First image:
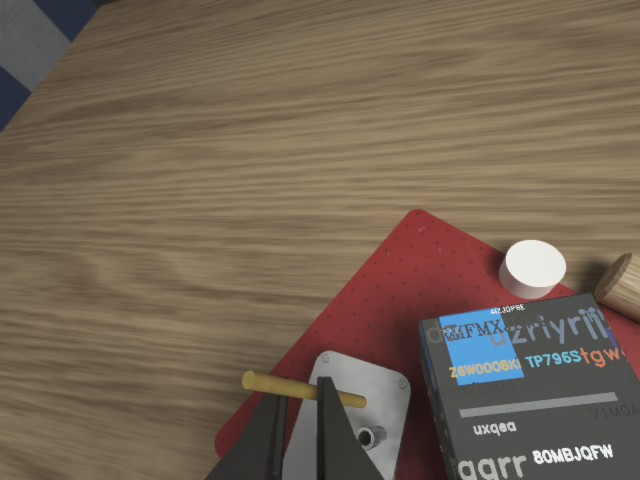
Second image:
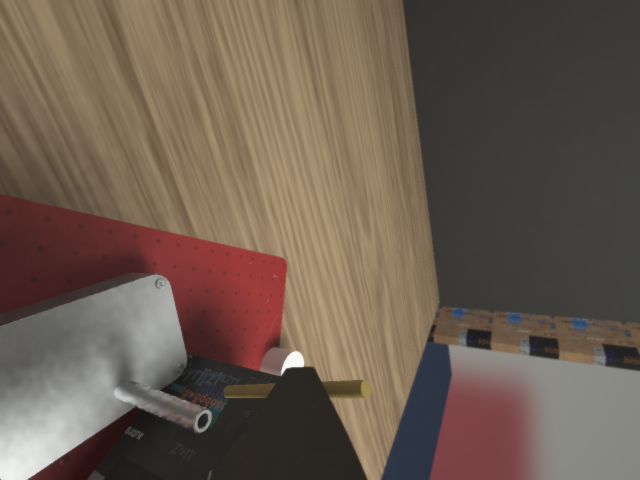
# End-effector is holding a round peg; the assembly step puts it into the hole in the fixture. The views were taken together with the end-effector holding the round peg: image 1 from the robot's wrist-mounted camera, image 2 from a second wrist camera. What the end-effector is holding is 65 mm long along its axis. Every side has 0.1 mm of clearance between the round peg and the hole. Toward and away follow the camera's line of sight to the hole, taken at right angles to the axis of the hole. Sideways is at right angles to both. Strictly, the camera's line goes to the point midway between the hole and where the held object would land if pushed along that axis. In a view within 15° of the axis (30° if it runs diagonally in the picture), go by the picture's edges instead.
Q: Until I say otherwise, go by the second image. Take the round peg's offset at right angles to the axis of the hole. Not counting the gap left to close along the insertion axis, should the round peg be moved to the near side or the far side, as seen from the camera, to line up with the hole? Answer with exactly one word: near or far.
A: near
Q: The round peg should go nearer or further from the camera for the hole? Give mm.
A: Nearer, 4.5 mm.
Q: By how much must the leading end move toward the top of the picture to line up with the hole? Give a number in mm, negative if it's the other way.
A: -11.5
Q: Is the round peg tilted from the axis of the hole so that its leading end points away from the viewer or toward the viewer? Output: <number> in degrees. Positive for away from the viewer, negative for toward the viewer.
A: 16
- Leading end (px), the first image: (361, 402)
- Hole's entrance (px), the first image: (364, 438)
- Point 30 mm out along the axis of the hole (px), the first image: (350, 441)
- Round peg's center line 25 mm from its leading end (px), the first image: (328, 395)
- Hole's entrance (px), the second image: (203, 420)
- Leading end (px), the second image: (228, 391)
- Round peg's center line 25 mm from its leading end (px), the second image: (270, 390)
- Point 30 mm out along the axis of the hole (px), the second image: (267, 446)
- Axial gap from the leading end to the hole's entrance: 1.7 mm
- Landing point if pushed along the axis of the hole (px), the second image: (225, 390)
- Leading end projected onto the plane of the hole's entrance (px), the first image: (362, 402)
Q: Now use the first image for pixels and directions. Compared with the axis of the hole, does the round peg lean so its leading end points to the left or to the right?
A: Right
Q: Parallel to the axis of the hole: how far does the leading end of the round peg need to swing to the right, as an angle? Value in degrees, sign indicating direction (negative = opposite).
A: -18
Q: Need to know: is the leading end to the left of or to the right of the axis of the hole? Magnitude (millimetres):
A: 0.1 mm left
